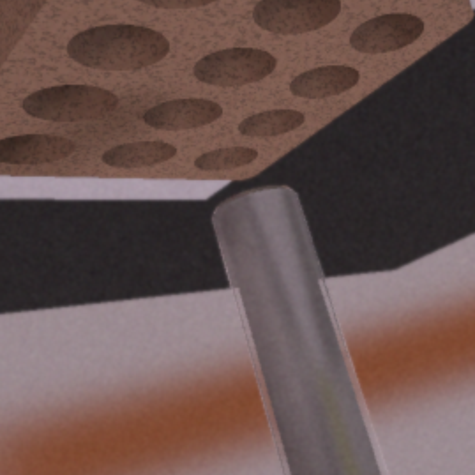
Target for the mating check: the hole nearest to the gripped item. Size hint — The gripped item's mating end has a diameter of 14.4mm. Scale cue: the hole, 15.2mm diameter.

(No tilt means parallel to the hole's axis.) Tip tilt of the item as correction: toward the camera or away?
As correction, the tip should be tilted 2.2° toward the camera.
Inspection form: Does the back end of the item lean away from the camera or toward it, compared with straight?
The back end leans 2.2° toward the camera.
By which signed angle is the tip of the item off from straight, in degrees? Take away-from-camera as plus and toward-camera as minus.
+2.2°
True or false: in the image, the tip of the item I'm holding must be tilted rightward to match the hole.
True
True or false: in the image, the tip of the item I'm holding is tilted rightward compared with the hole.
False
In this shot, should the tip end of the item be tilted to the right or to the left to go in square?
It should be tilted to the right.
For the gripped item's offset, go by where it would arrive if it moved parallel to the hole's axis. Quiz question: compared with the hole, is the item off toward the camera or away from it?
Toward it
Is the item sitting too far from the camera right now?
No
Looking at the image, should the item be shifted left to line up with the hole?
No
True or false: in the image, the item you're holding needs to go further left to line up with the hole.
False
